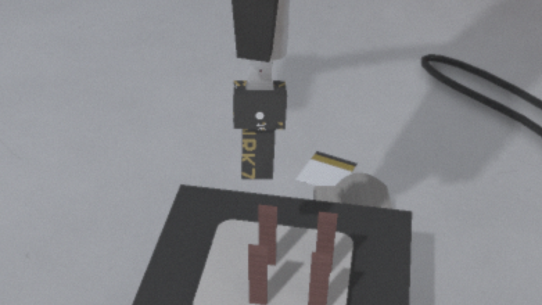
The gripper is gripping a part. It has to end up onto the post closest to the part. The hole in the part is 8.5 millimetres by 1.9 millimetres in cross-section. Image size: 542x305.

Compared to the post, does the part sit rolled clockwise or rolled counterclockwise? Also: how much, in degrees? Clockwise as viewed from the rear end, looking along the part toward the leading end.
12.0 deg counterclockwise
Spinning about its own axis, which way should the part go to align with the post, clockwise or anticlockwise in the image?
It should go clockwise.
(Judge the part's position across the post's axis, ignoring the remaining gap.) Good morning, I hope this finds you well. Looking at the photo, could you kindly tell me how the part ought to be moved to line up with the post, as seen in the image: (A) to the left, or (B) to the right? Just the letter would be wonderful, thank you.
B
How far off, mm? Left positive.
4.5 mm
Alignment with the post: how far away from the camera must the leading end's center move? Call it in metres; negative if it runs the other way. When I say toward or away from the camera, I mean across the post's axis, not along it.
-0.0017
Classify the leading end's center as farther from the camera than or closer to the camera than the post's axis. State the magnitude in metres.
0.0017 m farther
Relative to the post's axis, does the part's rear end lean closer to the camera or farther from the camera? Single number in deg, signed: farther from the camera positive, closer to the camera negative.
5.5
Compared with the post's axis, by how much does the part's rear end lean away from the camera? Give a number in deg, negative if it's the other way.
5.5
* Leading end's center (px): (257, 175)
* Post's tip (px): (267, 206)
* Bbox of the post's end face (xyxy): [258, 204, 277, 208]
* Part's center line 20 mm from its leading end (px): (258, 132)
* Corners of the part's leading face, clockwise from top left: (241, 171), (272, 171), (273, 180), (241, 179)
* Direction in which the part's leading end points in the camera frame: [-0.04, 0.78, 0.63]
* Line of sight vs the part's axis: 56.4 deg
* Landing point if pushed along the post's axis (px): (257, 203)
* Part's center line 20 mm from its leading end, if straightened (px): (256, 135)
